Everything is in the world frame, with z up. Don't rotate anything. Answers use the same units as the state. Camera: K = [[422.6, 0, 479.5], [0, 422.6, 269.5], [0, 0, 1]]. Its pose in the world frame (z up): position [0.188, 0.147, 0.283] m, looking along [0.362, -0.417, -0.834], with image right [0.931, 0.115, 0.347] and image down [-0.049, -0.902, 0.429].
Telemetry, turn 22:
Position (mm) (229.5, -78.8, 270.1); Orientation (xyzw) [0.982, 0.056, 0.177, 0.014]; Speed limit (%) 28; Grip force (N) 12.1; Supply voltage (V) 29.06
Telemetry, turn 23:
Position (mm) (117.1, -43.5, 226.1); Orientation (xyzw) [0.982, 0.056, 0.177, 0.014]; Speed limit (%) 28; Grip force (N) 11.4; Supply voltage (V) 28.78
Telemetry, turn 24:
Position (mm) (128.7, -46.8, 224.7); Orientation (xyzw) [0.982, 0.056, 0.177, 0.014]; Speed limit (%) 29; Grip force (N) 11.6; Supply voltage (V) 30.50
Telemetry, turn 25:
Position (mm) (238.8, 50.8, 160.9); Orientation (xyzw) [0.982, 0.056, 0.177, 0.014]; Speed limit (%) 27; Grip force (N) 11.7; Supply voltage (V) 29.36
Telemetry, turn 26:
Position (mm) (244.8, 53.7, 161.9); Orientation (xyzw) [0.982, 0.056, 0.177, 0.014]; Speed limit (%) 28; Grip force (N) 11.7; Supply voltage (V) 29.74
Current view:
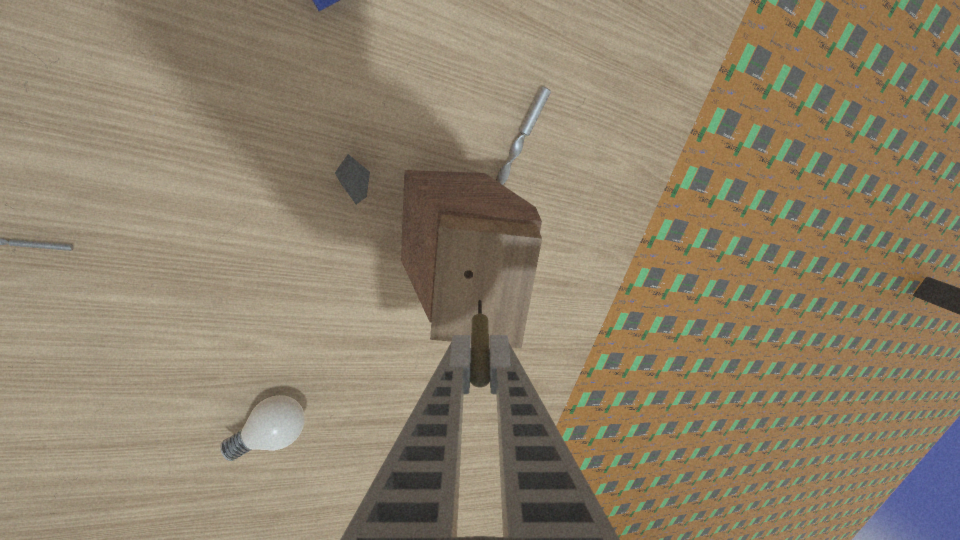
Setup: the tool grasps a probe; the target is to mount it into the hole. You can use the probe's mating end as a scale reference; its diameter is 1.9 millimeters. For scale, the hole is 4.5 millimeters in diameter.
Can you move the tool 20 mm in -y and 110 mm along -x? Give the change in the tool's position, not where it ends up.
(-110.0, -20.0, 0.0)
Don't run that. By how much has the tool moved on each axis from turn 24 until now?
(116.1, 100.5, -62.8)
